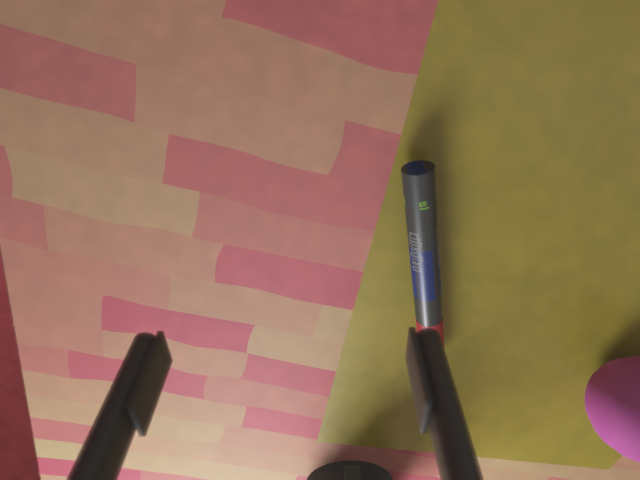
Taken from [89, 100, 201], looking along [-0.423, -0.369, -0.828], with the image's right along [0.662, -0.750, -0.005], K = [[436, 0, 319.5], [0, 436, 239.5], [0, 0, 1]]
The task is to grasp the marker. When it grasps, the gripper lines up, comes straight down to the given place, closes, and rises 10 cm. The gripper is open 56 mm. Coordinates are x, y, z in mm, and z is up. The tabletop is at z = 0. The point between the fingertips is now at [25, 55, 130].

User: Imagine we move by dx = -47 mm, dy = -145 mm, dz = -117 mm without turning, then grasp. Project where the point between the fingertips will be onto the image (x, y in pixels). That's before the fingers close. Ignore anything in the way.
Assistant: [432, 348]

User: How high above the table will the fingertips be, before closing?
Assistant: 13 mm

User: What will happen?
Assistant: It slips out of the fingers as they lift.

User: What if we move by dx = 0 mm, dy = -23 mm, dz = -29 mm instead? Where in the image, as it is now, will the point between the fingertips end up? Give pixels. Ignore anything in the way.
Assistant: [350, 306]

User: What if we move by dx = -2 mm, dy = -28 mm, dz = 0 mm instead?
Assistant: [366, 397]
